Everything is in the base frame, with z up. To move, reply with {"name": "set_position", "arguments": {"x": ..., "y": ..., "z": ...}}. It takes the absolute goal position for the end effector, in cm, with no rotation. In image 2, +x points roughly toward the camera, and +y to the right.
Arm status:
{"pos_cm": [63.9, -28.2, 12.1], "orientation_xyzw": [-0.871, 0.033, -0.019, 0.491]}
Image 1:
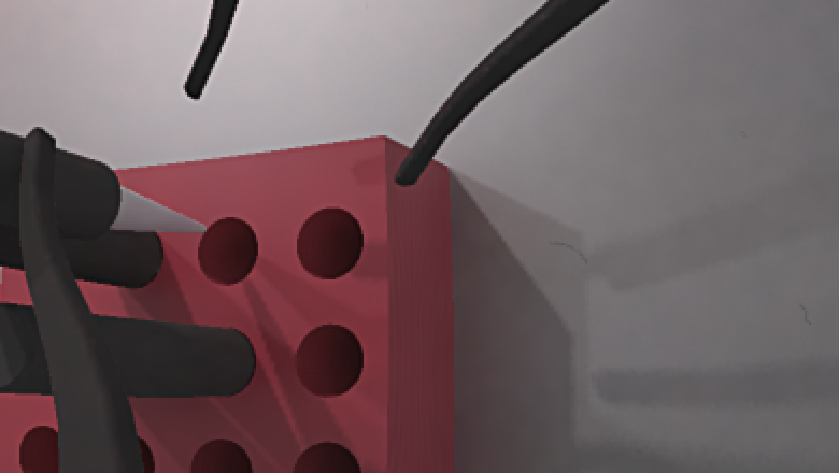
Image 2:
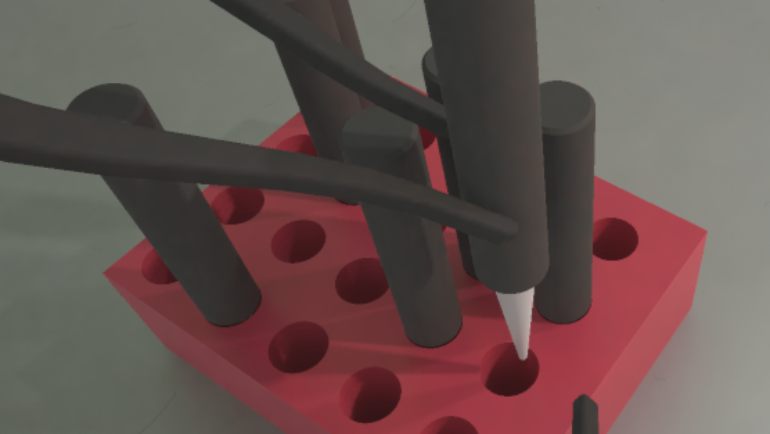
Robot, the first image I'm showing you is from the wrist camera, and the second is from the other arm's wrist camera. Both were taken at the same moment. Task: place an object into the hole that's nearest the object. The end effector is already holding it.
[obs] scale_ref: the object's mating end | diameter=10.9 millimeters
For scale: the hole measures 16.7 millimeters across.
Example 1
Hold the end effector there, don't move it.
{"name": "set_position", "arguments": {"x": 63.9, "y": -28.2, "z": 12.1}}

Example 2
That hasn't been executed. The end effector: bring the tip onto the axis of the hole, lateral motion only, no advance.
{"name": "set_position", "arguments": {"x": 63.8, "y": -28.6, "z": 12.1}}

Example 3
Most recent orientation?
[-0.871, 0.033, -0.019, 0.491]
